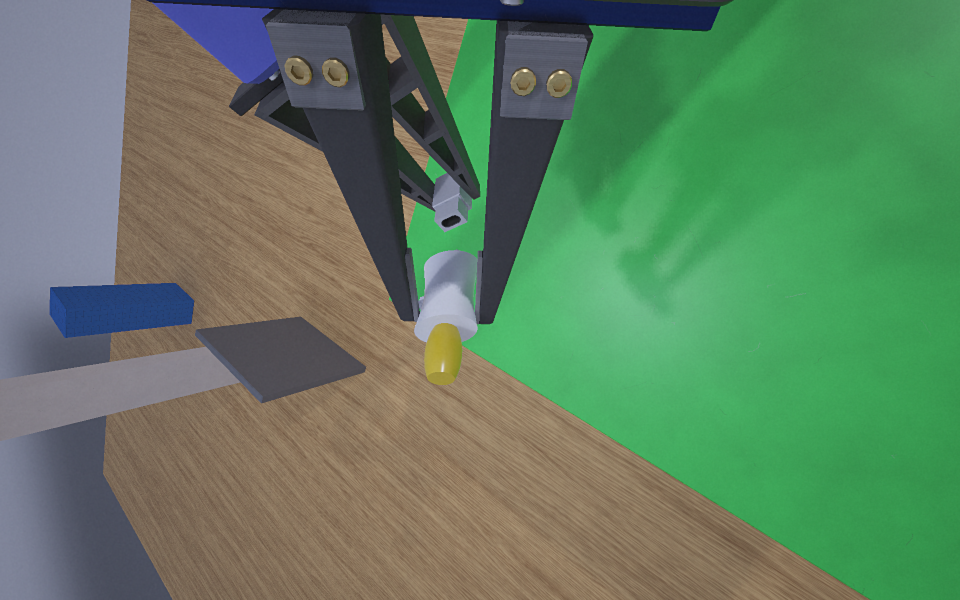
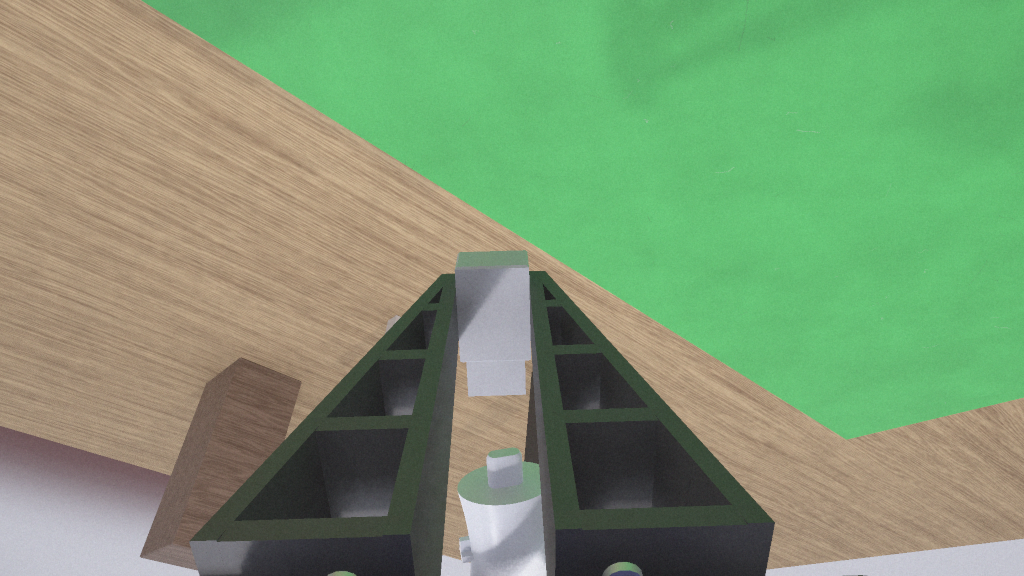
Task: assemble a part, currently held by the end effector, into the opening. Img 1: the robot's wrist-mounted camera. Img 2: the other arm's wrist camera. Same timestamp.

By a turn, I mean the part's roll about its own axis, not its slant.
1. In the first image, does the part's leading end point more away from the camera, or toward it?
Away
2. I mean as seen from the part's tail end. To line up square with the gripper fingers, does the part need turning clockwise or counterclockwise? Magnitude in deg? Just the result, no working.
22° clockwise
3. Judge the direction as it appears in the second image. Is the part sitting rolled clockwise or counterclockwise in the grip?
Clockwise
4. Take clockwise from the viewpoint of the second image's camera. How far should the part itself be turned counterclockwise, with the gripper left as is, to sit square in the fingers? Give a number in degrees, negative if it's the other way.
22
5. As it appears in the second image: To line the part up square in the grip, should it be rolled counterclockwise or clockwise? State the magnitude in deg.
22° counterclockwise
